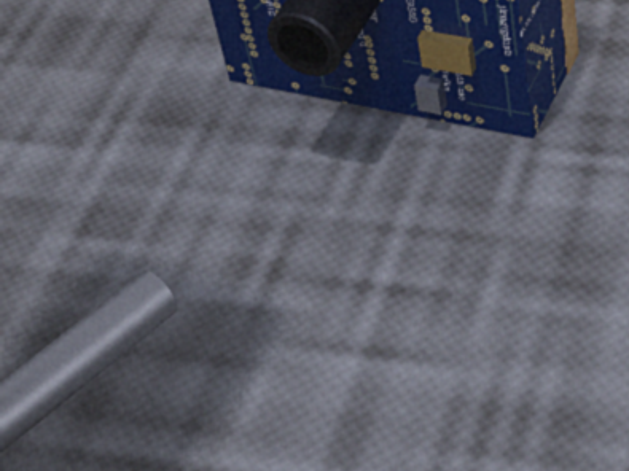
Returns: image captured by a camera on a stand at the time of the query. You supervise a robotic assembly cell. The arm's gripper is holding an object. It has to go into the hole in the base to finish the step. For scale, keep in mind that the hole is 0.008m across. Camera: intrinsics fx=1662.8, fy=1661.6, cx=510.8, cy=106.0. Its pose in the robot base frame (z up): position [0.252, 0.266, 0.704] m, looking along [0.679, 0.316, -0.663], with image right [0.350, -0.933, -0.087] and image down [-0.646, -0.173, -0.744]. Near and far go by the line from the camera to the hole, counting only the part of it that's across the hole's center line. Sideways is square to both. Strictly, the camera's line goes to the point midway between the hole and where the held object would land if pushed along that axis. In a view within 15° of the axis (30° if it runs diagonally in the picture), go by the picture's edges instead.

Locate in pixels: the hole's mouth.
[302, 46]
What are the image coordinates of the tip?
[159, 291]
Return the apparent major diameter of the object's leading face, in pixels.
52 px
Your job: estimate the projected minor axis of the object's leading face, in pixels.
17 px
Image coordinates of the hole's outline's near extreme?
[312, 31]
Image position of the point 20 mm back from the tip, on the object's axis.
[30, 393]
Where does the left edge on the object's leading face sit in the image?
[142, 271]
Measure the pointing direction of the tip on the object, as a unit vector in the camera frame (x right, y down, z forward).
[0.65, -0.54, 0.53]
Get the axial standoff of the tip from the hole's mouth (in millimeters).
45.6 mm
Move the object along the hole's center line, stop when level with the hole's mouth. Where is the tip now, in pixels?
[316, 62]
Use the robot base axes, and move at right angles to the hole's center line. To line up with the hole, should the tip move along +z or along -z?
+z
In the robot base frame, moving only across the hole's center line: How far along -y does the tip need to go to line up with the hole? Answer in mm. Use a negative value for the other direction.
-1.8
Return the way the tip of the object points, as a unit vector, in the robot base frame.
[0.94, -0.34, -0.01]
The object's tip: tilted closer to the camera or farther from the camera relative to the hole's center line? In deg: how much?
Closer, 11 degrees
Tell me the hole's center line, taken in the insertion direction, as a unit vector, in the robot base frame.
[1.00, 0.00, 0.00]
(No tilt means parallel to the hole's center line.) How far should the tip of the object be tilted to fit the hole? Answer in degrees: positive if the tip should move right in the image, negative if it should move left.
-17°
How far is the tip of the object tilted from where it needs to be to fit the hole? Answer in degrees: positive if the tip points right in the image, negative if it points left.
+17°
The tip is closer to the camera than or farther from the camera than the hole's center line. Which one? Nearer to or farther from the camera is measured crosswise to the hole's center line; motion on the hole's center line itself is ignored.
Farther
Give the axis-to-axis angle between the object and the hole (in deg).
20 degrees
